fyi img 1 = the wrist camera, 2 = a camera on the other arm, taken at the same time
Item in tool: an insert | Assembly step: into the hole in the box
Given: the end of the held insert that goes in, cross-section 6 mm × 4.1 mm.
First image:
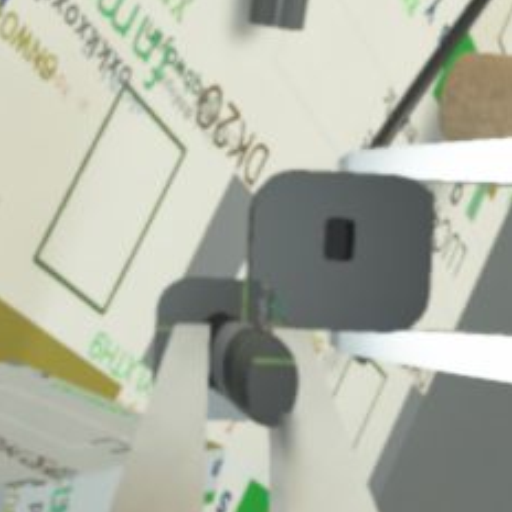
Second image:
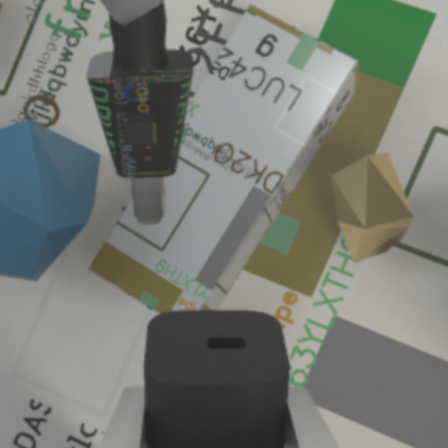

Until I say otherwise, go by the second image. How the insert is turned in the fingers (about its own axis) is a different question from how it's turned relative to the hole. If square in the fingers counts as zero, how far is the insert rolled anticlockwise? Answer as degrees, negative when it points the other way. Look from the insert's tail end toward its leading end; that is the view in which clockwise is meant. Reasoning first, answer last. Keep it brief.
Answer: Across its leading end, its midline runs from (139, 221) to (160, 221)
Square in the fingers, that would run from (139, 221) to (160, 221)
So it's rolled about 0°
Answer: 0
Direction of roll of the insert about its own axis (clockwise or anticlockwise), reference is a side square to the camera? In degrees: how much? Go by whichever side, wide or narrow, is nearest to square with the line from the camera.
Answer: clockwise, 4 deg
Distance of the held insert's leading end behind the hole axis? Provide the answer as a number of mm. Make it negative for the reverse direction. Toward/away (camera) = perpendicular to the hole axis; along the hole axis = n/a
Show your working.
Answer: Leading end at (150, 221), hole at (226, 342)
Gap along the axis ≈ 13.9 mm
Pushed straight in, it lands at (151, 289)
Its miss has a component of 53.0 px away from the viewer
Scale that way ≈ 2.32 px/mm
Offset = 53.0 / 2.32 = 22.8 mm
Answer: 22.8
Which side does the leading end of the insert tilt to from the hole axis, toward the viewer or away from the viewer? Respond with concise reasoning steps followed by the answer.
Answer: If it were straight, the insert would be seen about 71° from end-on
It's seen about 62° from end-on
Its tail end leans 71 - 62 = 9° toward the viewer, so its leading end points away from the viewer
Answer: away
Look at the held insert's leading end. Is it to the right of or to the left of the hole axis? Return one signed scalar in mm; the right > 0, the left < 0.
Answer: -13.8
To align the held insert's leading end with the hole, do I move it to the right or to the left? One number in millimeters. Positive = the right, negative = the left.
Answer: 13.8
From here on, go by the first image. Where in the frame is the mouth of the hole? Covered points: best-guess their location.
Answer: (339, 239)
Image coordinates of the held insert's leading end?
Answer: (184, 327)
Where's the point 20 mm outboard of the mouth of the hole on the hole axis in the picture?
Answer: (354, 238)
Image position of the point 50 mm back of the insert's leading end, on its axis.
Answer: (253, 371)
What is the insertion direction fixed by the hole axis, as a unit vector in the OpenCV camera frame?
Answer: [0.02, -0.06, 1.00]
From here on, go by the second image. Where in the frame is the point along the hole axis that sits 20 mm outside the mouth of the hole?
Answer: (229, 232)
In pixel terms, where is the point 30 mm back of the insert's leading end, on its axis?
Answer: (140, 57)
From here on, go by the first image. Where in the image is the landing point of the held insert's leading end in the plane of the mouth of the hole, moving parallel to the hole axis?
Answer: (185, 322)
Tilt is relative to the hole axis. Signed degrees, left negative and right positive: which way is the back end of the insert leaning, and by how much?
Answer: +9°
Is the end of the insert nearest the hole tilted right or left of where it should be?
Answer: left
